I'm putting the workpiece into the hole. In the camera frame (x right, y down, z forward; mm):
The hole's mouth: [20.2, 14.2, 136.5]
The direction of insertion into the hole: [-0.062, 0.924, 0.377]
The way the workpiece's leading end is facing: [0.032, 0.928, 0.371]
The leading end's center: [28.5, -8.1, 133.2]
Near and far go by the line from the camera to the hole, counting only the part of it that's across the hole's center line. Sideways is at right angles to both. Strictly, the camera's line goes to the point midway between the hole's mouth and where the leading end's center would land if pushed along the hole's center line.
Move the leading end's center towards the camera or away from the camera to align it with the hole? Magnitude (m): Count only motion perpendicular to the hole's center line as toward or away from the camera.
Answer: 0.0068 m towards
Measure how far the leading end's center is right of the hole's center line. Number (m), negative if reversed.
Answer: +0.0056
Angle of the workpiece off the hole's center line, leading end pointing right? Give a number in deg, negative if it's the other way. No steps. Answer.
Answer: +5
